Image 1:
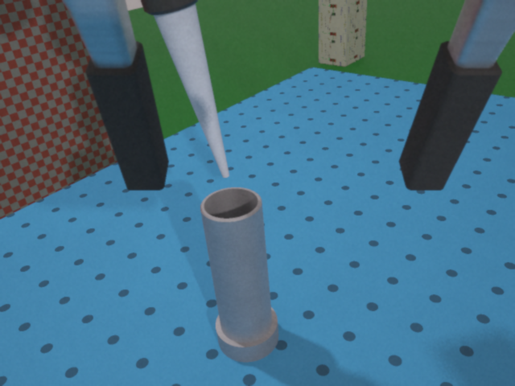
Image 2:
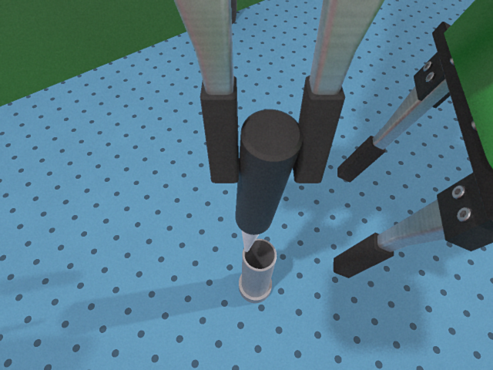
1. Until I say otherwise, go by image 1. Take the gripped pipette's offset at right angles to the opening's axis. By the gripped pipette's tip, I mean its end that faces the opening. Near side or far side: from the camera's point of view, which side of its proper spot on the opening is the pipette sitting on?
Far side

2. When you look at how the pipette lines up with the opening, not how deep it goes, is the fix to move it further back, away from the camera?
No

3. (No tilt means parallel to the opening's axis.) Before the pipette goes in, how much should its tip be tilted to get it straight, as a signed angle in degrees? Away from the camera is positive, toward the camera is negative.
-3°

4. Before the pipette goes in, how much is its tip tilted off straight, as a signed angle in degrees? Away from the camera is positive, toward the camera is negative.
+3°

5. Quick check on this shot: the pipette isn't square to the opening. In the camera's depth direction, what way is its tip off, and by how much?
Away from the camera, 3°

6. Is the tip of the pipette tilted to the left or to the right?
The tip is tilted to the right.

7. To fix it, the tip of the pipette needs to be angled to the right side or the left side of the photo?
It needs to be angled to the left side.
